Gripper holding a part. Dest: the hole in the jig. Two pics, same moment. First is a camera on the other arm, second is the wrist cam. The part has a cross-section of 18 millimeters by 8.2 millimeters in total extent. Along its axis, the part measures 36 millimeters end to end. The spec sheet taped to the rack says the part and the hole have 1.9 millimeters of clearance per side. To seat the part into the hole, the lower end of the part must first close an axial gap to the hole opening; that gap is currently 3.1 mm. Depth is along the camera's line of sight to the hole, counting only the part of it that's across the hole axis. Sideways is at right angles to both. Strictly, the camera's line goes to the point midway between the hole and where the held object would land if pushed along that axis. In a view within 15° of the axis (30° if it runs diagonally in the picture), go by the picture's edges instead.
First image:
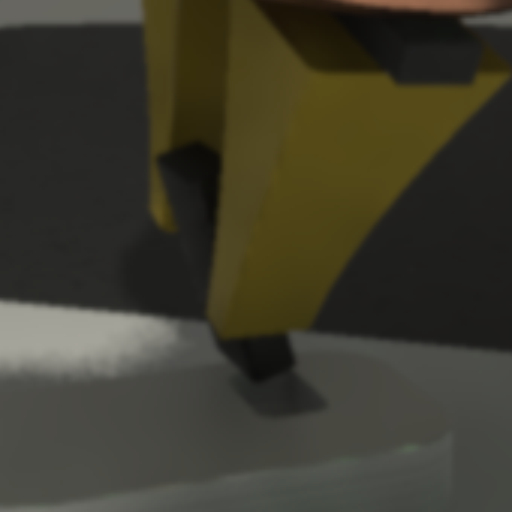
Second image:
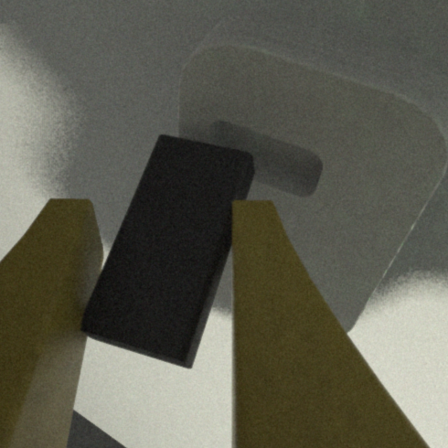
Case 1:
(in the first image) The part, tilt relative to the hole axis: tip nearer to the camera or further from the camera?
Further
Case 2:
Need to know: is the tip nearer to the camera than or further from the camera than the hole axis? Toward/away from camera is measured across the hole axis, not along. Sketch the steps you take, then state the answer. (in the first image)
The first image: tip at [255, 355], hole at [276, 391]
The second image: tip at [207, 154], hole at [262, 159]
Let g be the gap along the axis, d the offset away from the first image's camera, and s the offset to the right in the first image
s ≈ -3.2 mm
In the first image it looks 6.1 mm out along the axis: 0.94 g + 0.35 d = 6.1
In the second image it looks -9.3 mm across the axis (right is positive): -1.0 d + 0.08 s = -9.3
Solving: g = 3.1 mm, d = 9.0 mm
Answer: Further
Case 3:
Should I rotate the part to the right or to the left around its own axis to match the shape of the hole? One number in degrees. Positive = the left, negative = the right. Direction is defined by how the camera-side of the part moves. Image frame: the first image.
+6
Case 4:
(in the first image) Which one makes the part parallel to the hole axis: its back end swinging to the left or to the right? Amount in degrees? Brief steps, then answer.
Tip at [255, 355]
30 mm back along its center line: [205, 196]
If it were straight, that would be at [249, 179]
The difference has a component of 44.1 px to the left
At about 6.29 px/mm, that's 44.1 / 6.29 = 7.0 mm
Its back end leans asin(7.0 / 30) = 13° that way, so its tip points to the right
Answer: Right, 13 deg
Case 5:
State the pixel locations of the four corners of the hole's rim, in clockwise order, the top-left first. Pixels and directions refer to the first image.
[222, 375], [290, 365], [334, 409], [261, 420]
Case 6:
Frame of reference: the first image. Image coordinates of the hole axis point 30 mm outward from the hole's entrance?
[270, 209]
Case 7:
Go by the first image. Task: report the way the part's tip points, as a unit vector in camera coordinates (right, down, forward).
[0.26, 0.84, 0.48]
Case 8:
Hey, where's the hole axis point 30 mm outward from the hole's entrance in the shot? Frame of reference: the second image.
[191, 289]
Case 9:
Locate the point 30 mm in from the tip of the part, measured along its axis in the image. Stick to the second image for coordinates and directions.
[149, 310]
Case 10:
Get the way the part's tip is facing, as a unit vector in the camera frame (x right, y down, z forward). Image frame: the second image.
[0.29, -0.87, 0.40]
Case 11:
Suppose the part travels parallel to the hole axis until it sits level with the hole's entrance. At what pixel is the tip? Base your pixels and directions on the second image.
[214, 143]
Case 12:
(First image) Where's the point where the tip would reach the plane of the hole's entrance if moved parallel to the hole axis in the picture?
[256, 373]
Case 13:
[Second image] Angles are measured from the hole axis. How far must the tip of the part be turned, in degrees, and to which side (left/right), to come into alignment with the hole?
11 degrees, right
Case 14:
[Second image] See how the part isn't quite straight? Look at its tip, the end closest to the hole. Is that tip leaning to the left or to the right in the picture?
Left
